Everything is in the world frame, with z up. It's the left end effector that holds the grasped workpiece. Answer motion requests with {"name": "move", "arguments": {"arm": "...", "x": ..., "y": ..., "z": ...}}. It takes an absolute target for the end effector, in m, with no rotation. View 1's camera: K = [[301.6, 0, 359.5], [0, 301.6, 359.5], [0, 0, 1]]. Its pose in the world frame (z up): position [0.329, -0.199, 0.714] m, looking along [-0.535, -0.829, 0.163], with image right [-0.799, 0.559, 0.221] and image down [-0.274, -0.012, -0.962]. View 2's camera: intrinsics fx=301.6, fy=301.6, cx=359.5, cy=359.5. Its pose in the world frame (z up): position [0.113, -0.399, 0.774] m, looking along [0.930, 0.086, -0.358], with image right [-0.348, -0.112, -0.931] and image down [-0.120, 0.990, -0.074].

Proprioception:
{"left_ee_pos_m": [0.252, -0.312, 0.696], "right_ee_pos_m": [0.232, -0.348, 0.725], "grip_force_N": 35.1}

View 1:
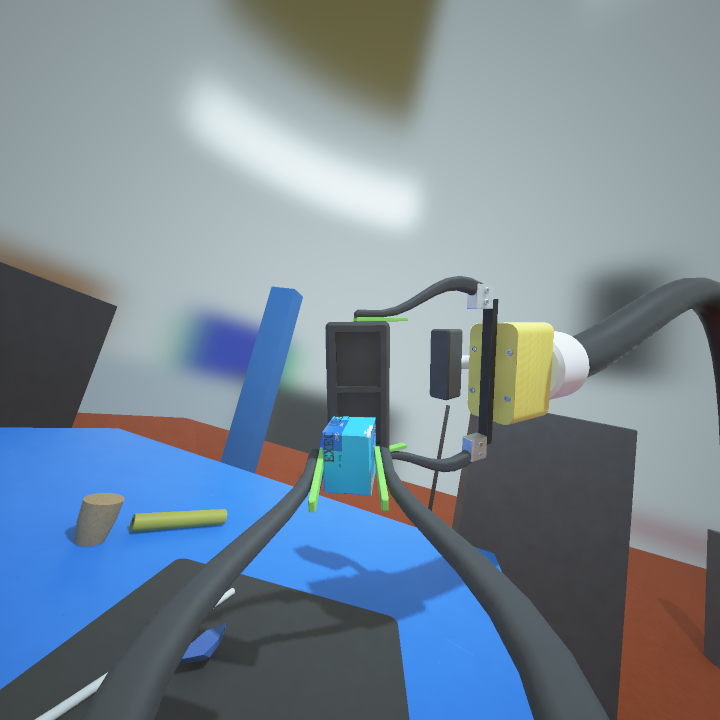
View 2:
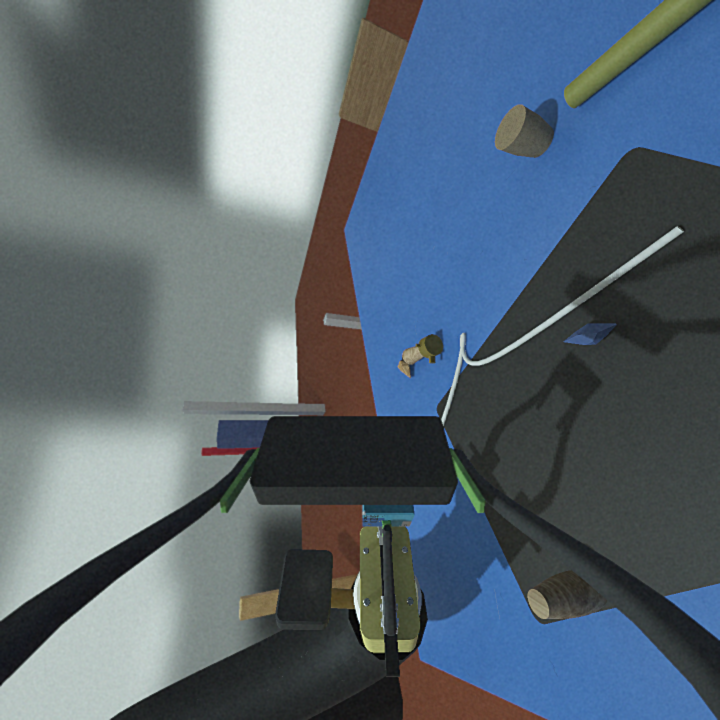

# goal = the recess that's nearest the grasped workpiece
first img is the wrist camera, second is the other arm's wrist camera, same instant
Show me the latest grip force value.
35.1 N
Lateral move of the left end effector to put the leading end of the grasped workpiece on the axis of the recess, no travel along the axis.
{"name": "move", "arguments": {"arm": "left", "x": 0.251, "y": -0.310, "z": 0.699}}
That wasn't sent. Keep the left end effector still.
{"name": "move", "arguments": {"arm": "left", "x": 0.252, "y": -0.312, "z": 0.696}}
